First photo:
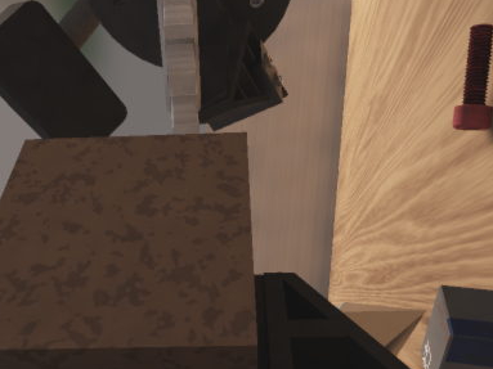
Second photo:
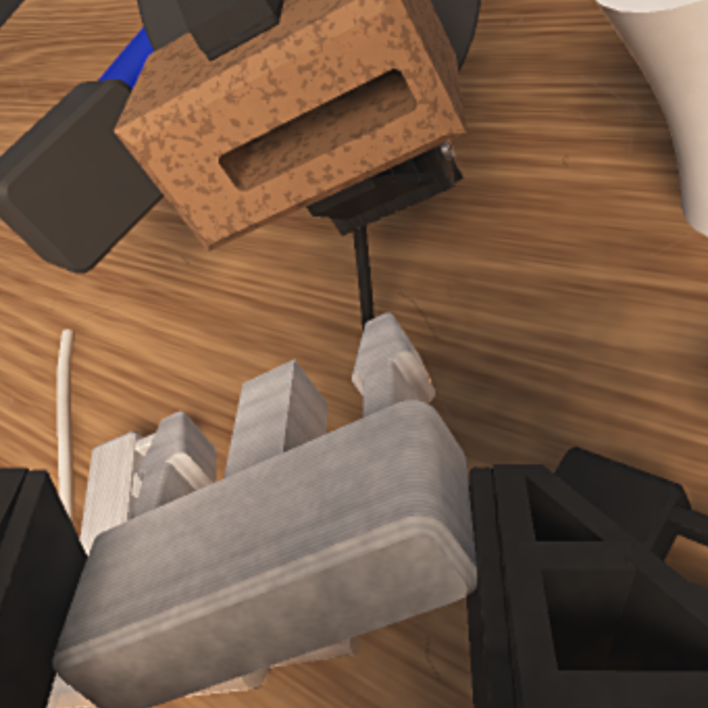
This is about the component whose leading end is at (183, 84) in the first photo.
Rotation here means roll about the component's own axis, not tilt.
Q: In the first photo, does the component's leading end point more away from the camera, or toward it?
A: toward
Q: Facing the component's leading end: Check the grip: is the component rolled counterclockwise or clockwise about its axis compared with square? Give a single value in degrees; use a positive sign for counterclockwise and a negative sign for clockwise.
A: -28
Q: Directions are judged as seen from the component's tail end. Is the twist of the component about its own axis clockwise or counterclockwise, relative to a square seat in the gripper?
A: counterclockwise
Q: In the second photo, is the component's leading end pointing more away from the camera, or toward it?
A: away
